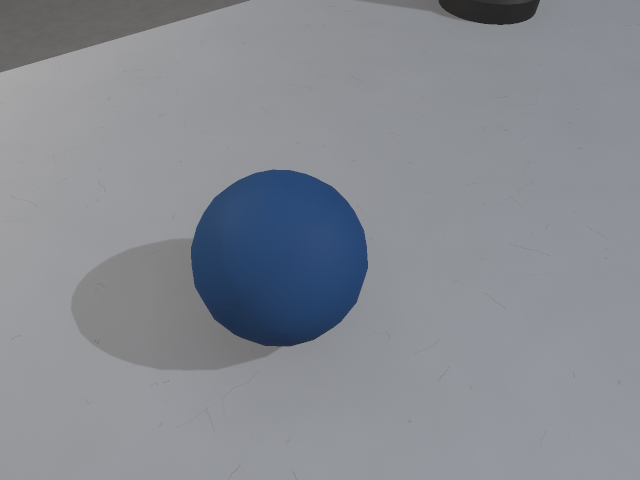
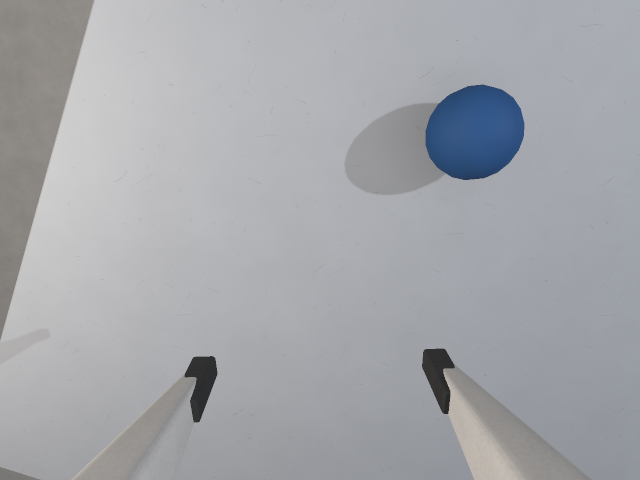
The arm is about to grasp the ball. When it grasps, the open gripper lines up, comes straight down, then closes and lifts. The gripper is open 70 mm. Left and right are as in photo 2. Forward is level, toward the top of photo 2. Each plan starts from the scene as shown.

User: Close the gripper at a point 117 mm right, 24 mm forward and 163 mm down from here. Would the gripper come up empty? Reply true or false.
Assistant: true

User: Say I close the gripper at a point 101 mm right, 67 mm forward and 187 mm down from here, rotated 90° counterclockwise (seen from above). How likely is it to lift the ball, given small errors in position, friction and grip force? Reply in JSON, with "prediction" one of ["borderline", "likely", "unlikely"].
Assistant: {"prediction": "borderline"}
